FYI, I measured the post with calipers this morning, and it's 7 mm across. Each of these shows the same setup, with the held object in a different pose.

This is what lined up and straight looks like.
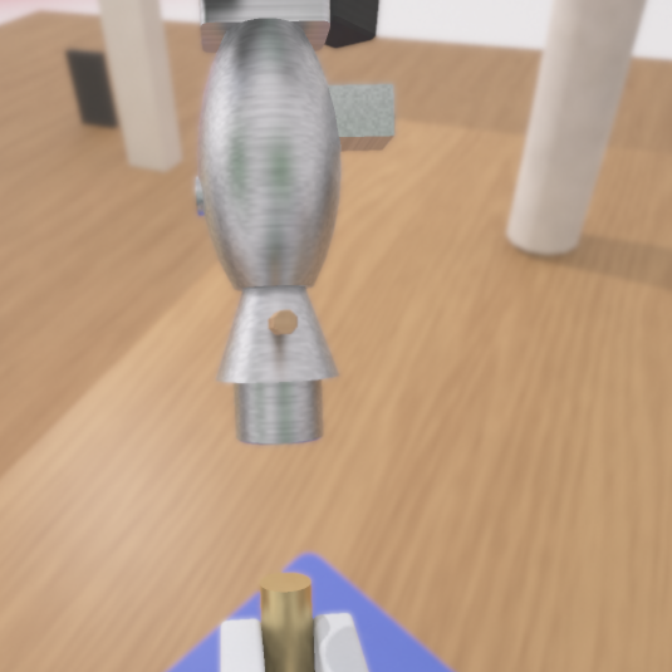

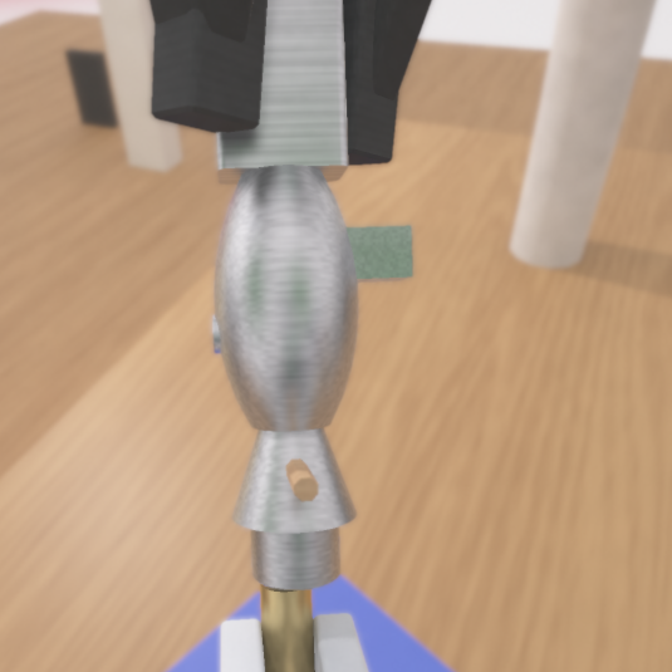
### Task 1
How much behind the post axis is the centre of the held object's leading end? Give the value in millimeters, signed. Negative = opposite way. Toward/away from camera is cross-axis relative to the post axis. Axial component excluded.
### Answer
-1.2
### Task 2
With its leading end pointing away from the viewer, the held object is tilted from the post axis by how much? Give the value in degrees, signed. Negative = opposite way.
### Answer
0
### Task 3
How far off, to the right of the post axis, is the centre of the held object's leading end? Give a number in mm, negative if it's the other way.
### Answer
1.5
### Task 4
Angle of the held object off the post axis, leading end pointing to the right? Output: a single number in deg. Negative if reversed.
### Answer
0
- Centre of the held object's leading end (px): [296, 573]
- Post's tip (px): [285, 581]

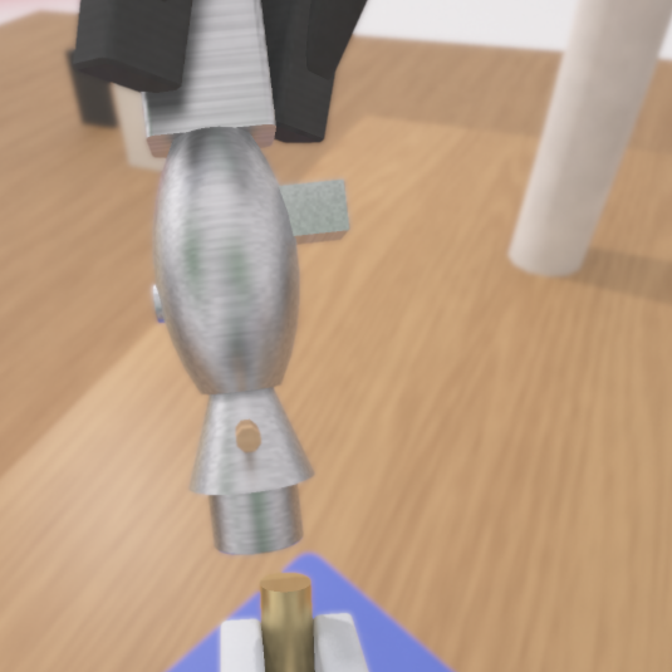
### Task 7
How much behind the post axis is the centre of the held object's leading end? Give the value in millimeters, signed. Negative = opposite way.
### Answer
-2.9
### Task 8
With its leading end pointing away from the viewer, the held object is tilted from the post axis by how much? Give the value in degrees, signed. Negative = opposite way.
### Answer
-3
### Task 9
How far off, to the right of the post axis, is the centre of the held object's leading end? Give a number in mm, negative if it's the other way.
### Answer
-3.2
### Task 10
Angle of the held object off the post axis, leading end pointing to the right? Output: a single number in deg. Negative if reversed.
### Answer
4
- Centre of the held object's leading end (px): [259, 541]
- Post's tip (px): [285, 581]

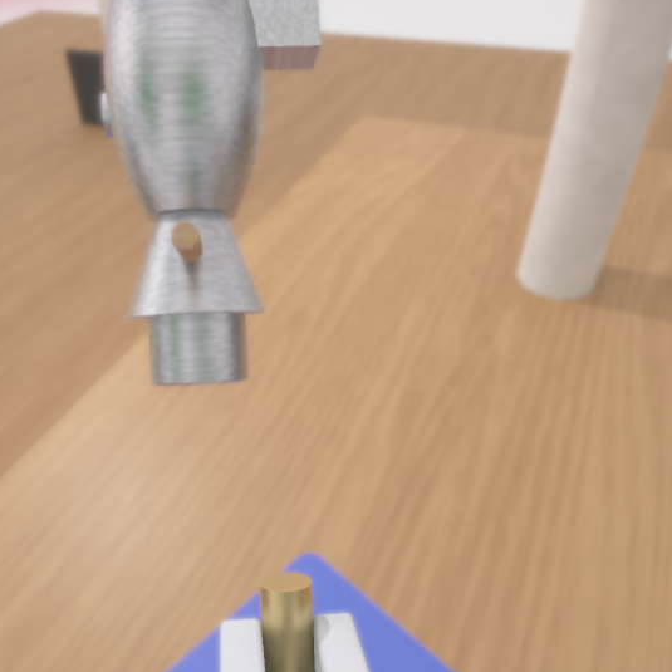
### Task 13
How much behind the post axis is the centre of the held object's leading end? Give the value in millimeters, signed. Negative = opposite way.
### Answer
-6.9
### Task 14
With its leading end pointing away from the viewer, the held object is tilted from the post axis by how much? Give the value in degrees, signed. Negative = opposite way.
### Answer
0
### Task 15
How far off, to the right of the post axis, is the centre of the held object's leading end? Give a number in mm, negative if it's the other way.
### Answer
-9.7
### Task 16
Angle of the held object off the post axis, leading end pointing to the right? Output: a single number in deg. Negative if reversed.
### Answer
0
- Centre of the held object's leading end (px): [200, 381]
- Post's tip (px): [285, 581]
